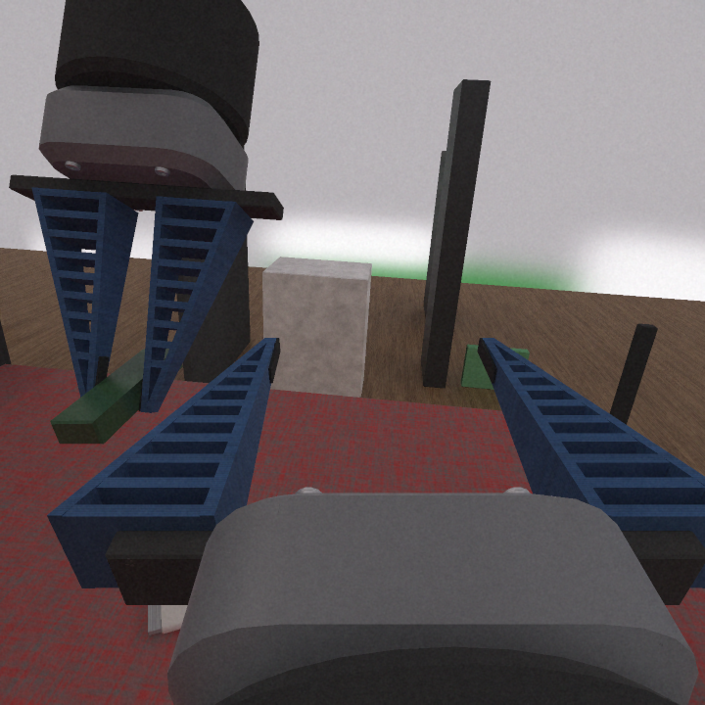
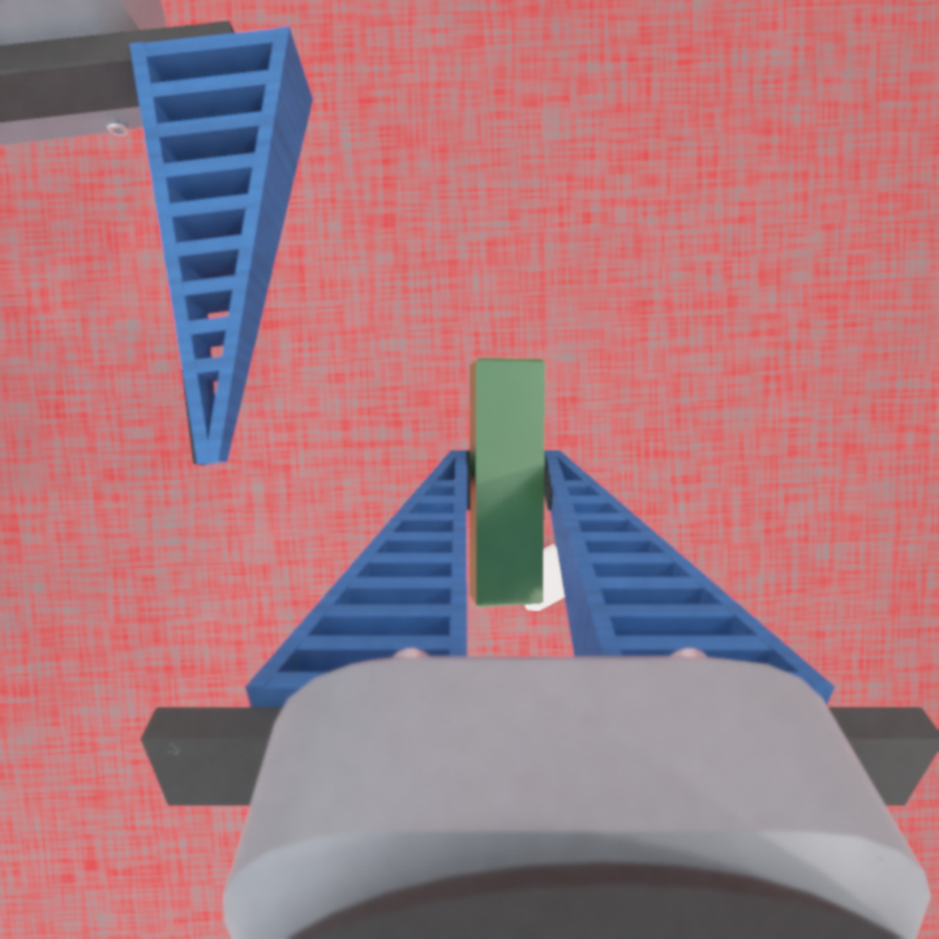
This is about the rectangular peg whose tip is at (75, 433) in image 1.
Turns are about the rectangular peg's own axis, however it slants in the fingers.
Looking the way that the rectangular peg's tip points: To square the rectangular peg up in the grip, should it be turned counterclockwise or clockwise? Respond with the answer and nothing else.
counterclockwise
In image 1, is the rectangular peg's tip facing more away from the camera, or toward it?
toward
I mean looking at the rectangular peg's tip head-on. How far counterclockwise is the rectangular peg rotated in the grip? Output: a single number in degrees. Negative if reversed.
+8.9
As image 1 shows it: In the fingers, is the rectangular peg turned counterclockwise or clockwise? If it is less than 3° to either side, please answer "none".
counterclockwise
